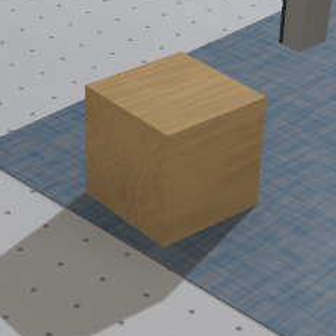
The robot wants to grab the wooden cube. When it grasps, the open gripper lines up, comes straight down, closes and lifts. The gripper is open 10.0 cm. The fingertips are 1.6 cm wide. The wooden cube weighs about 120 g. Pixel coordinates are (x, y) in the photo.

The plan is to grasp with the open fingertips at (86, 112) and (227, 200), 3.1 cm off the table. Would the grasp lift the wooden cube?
Yes
